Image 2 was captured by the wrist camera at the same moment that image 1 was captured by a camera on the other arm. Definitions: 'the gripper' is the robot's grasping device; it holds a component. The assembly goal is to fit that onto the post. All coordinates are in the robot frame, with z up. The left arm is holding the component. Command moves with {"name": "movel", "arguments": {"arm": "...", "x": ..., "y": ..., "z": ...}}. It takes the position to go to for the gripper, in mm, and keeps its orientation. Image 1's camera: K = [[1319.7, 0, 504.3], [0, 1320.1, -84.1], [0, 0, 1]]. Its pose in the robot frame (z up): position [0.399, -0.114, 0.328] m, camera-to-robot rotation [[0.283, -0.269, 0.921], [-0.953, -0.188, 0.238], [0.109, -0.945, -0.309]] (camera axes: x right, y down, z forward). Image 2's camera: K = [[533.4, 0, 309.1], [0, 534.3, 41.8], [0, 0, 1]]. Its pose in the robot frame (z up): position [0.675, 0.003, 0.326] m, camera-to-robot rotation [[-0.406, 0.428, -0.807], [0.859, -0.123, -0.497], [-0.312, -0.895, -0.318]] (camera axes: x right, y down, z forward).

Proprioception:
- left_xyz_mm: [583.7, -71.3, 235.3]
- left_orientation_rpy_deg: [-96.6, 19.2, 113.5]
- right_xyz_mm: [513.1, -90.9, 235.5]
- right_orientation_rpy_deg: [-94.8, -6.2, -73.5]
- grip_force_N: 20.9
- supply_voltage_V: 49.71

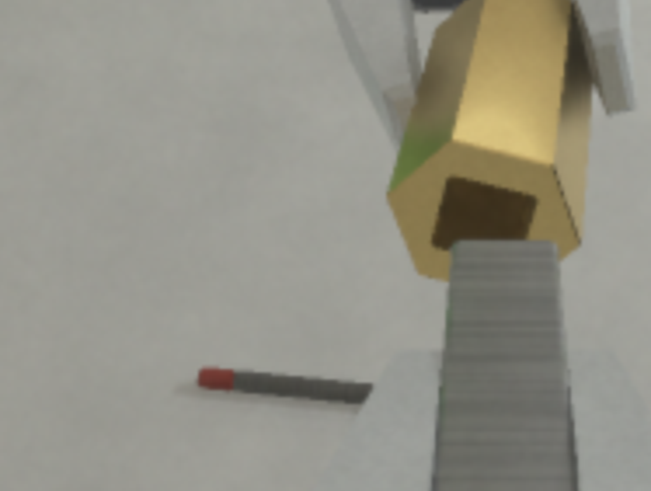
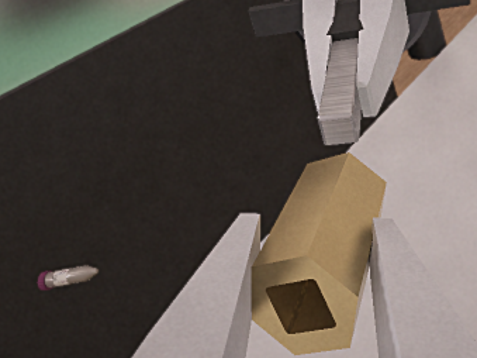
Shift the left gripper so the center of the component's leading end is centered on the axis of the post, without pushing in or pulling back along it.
{"name": "movel", "arguments": {"arm": "left", "x": 584.8, "y": -73.6, "z": 240.1}}
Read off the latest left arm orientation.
[-96.6, 19.2, 113.5]
